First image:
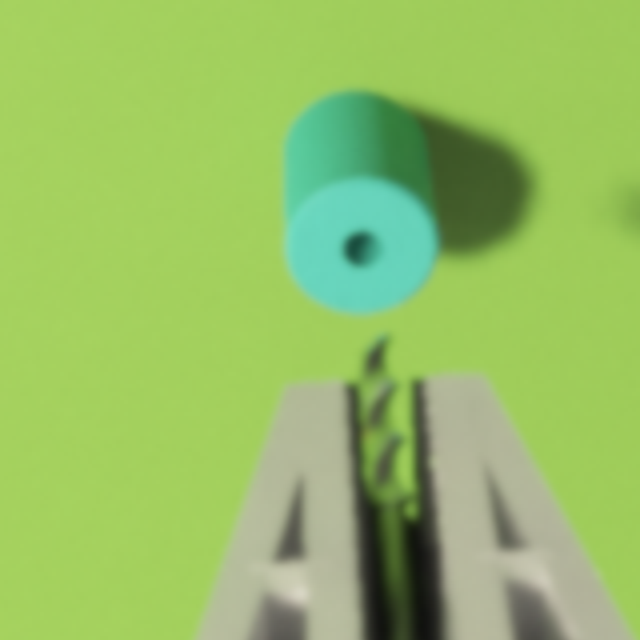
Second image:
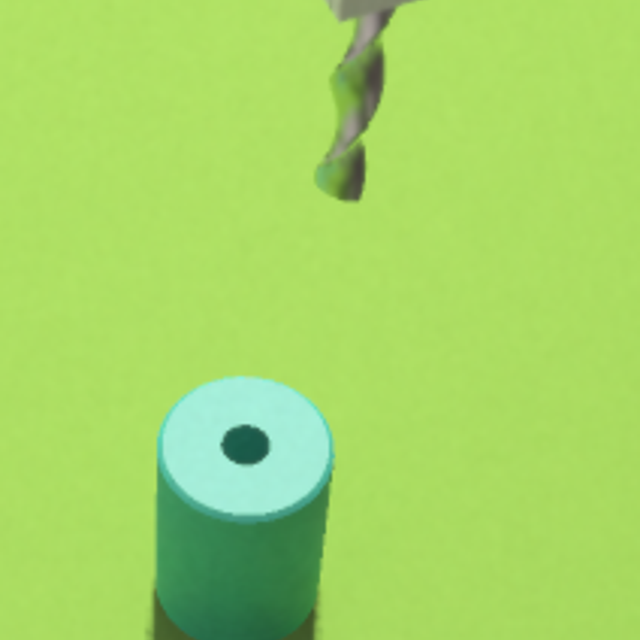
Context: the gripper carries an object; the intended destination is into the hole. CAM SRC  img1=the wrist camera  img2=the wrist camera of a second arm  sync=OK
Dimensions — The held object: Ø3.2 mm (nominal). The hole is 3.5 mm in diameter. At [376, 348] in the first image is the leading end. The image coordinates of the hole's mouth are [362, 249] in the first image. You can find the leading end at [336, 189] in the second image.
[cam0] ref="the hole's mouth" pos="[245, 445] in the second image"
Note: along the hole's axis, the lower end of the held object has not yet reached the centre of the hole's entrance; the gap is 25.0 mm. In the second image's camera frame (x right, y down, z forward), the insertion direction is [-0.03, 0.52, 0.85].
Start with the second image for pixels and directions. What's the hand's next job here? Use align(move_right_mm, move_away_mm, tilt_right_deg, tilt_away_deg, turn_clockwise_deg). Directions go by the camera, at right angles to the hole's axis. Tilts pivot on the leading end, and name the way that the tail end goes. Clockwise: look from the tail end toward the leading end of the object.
align(-4.5, -2.0, -3, -2, 0)
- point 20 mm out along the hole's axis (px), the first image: [371, 372]
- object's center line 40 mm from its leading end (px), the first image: [401, 636]
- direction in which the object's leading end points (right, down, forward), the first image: [0.01, -0.48, 0.88]
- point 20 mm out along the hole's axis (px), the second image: [257, 260]
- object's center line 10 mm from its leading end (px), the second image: [358, 71]
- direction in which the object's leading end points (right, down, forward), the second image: [-0.08, 0.54, 0.84]
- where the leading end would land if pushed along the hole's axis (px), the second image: [312, 427]
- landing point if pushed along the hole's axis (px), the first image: [363, 195]
